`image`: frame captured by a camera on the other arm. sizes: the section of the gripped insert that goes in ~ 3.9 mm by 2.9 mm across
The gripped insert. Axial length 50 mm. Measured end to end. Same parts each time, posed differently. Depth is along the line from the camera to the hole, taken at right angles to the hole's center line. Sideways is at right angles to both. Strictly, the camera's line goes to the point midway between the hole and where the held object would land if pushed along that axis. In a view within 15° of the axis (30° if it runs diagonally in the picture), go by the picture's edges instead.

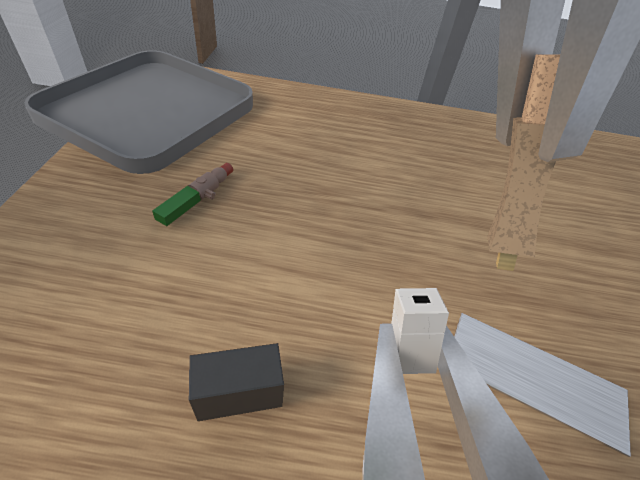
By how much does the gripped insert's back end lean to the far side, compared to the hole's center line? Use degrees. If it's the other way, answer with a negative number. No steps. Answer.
+2
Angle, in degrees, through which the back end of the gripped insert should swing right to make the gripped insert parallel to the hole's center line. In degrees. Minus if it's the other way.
+1
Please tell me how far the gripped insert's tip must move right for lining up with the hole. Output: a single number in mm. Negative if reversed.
-18.7
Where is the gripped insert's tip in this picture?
(504, 267)
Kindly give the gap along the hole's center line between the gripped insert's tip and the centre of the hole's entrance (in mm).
11.7 mm

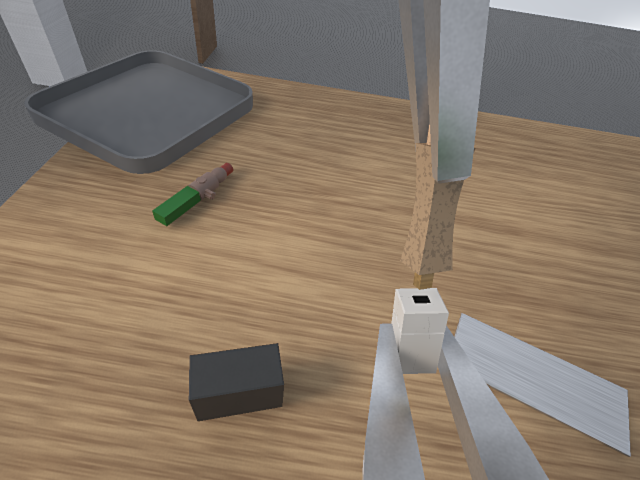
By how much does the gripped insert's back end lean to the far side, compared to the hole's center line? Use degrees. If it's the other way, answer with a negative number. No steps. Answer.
+8
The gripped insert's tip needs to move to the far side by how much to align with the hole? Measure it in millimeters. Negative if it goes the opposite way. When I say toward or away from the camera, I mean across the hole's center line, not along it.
+2.2
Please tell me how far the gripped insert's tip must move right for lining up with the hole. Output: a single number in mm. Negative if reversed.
+0.3
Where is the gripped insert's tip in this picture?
(422, 286)
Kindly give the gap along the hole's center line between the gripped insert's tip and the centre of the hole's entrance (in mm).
5.9 mm

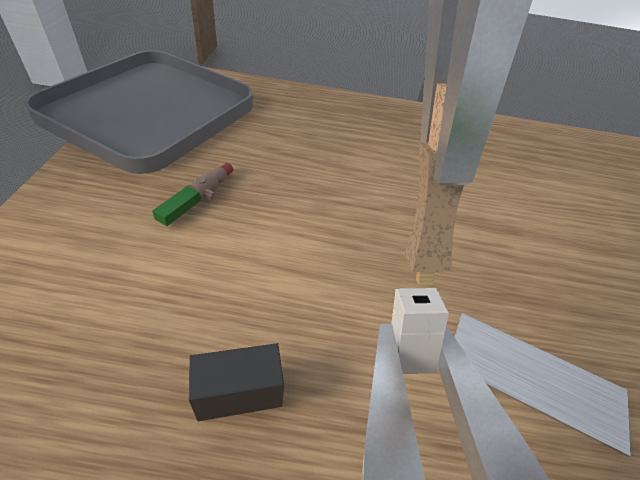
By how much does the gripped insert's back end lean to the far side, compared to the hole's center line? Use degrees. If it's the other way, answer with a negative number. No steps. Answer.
0
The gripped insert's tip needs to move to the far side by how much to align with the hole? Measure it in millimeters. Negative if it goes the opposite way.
0.0
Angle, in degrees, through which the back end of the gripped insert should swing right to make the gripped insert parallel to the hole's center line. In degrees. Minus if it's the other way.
0
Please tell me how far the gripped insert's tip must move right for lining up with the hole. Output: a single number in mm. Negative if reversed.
0.0
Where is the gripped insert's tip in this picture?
(424, 281)
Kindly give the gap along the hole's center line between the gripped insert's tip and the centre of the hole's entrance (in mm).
6.0 mm

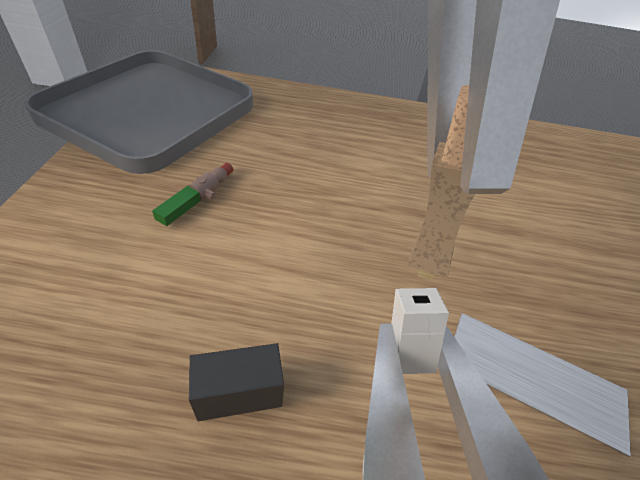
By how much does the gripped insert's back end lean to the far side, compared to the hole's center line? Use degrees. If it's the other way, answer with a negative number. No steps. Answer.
-16
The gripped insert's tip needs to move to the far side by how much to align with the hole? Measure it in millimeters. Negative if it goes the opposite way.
+0.2
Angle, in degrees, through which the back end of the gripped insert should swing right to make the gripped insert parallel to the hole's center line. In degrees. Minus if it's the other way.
-5
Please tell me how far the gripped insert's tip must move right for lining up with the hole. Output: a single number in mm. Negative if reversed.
-0.1
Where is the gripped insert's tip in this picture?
(425, 274)
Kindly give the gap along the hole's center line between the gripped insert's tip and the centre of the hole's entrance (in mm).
8.5 mm

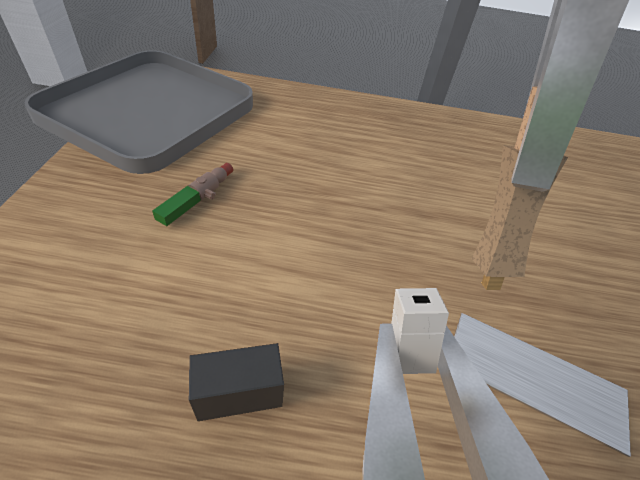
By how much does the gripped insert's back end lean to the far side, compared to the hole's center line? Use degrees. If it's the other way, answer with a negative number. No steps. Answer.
+2
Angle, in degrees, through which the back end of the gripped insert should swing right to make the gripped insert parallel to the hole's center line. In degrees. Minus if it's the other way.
-2
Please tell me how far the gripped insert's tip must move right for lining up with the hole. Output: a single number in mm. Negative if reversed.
-16.7
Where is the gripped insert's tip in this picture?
(490, 287)
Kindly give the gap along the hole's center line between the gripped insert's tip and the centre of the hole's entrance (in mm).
5.5 mm

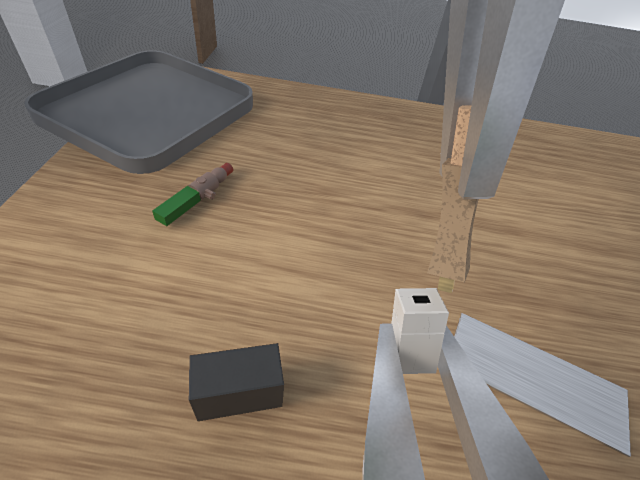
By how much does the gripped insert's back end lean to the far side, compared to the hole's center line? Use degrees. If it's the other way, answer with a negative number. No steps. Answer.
+3
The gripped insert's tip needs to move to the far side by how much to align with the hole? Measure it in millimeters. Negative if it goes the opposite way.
-6.9
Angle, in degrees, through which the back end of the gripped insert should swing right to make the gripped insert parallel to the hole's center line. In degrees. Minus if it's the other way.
+1
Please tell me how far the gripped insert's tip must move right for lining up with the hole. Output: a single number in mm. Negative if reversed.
-6.0
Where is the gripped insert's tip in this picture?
(445, 289)
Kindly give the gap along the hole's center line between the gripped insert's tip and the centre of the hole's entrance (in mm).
0.3 mm

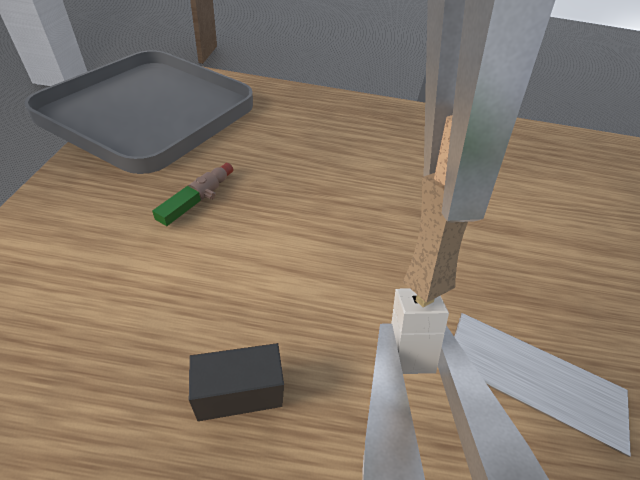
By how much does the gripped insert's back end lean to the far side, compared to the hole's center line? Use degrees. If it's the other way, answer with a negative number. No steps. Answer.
-7
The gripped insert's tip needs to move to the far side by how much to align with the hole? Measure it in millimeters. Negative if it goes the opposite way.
+2.8
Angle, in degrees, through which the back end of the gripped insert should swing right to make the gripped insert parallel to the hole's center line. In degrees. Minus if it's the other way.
-3
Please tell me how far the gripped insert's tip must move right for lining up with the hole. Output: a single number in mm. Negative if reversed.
-1.0
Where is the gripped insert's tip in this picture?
(424, 301)
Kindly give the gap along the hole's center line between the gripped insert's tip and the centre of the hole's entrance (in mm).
1.6 mm

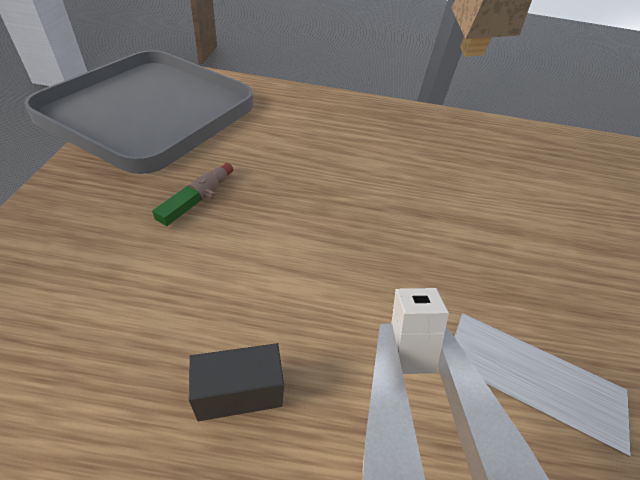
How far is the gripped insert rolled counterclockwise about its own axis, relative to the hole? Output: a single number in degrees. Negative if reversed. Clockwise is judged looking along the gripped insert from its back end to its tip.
+7
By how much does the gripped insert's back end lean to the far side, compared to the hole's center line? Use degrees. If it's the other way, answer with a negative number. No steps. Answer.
-33
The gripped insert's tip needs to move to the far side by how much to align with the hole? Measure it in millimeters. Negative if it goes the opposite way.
+0.8
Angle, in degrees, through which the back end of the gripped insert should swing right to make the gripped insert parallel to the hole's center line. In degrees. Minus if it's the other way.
-12
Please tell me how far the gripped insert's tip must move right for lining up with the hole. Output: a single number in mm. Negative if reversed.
-1.8
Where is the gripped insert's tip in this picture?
(471, 51)
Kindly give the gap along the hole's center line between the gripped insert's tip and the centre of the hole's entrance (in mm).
62.3 mm
